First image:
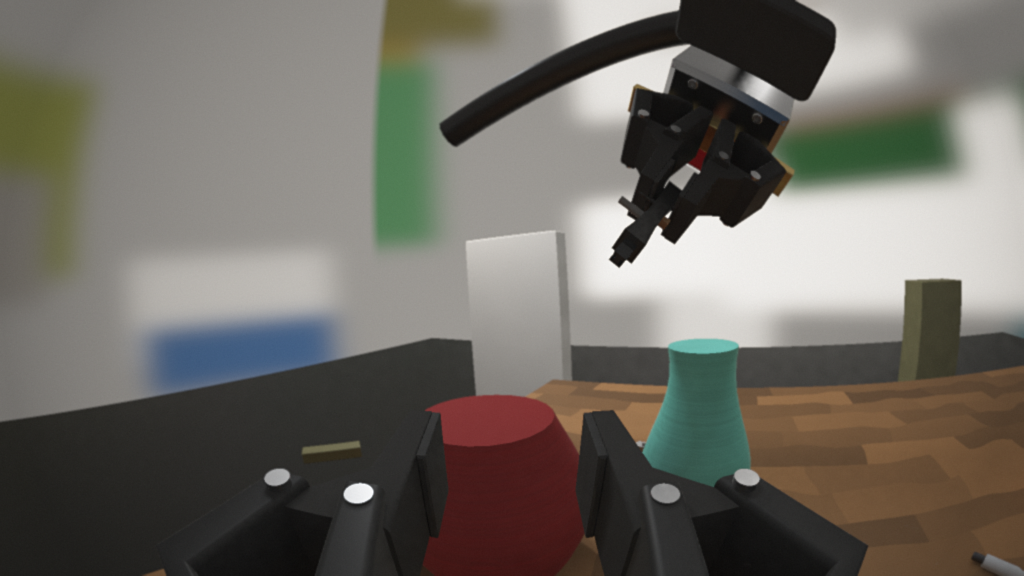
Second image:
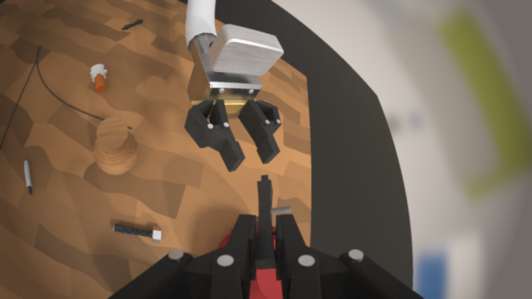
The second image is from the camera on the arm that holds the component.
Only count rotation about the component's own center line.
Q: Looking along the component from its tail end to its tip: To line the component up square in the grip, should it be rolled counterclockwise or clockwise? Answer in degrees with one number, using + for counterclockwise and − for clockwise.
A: -8
